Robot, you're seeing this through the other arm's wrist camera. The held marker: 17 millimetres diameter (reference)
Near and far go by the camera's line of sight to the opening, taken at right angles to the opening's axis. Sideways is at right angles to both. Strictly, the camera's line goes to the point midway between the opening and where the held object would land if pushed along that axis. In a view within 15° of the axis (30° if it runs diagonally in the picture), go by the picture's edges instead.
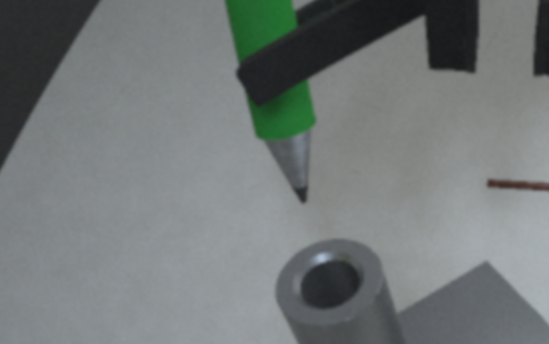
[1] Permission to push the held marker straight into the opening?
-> No. Swing the held marker's top 5° left and 17° toward the camera, pivoting on its bottom. Shift the held marker 1 mm left. Then slide it straight in.
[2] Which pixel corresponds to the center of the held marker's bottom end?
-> [304, 202]
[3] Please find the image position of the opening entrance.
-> [328, 280]
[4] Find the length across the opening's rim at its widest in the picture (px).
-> 62 px
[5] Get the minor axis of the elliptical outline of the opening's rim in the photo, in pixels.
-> 46 px
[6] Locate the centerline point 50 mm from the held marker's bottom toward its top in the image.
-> [264, 29]
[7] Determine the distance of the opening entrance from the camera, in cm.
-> 24.3 cm
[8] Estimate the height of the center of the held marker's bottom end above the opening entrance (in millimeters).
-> 34 mm
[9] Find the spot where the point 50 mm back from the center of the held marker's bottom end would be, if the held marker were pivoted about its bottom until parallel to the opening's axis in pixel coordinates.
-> [253, 54]
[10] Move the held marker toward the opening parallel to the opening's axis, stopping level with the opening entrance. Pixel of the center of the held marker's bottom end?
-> [332, 278]
